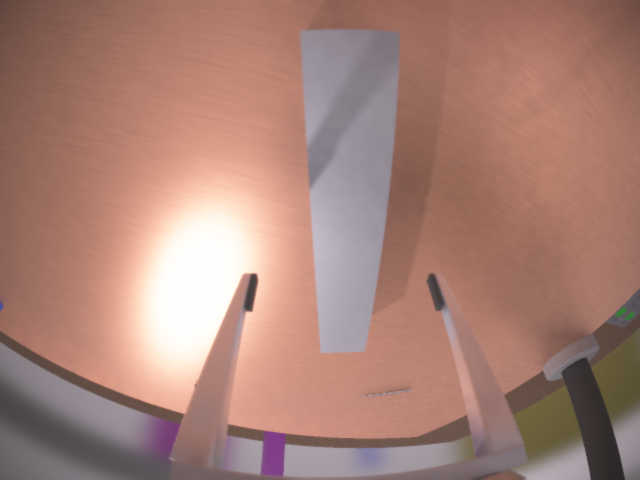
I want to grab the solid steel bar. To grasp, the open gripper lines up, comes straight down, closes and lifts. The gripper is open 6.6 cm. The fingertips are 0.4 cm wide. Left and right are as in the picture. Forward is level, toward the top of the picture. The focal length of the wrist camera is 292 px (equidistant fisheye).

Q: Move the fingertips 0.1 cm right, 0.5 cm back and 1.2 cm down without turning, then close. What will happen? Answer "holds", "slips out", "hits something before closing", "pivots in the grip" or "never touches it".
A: never touches it

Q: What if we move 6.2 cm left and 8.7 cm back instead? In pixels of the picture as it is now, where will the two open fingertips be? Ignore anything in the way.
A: [188, 362] and [287, 371]

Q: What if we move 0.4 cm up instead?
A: [257, 283] and [430, 283]

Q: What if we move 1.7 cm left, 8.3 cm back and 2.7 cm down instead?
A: [258, 330] and [358, 331]

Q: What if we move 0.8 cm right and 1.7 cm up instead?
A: [272, 312] and [456, 309]
